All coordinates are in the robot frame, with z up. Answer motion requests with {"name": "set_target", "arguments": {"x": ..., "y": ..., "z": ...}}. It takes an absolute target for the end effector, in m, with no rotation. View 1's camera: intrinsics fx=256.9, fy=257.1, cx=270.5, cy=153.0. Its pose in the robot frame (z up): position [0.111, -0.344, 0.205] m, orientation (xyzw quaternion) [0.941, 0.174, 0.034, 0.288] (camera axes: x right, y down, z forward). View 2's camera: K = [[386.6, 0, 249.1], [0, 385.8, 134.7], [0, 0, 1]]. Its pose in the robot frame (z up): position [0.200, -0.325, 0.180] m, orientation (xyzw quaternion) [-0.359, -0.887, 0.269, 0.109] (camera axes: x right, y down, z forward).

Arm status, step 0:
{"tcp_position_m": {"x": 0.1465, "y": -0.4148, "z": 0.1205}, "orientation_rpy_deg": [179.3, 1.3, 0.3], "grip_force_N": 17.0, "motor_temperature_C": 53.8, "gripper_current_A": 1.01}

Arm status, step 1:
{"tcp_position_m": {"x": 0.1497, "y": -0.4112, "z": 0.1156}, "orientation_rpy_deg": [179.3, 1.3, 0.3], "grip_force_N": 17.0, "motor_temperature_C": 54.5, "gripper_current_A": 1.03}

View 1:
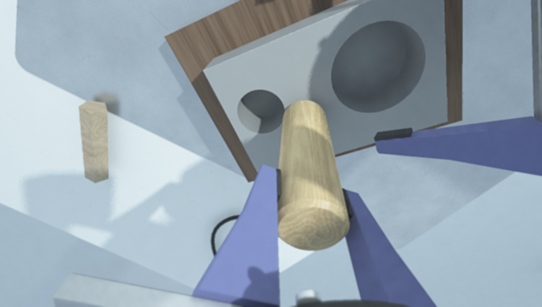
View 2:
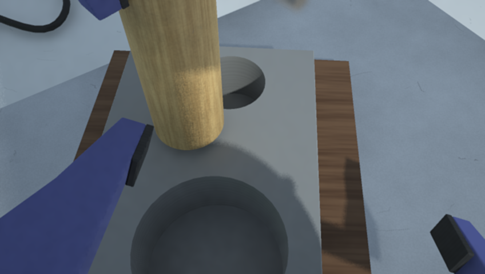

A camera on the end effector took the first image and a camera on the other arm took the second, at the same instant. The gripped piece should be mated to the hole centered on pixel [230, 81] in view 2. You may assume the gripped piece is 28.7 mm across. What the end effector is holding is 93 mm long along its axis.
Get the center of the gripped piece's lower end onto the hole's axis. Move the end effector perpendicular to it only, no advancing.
{"name": "set_target", "arguments": {"x": 0.1209, "y": -0.4176, "z": 0.1156}}
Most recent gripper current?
1.03 A
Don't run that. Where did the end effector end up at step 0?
{"x": 0.1465, "y": -0.4148, "z": 0.1205}
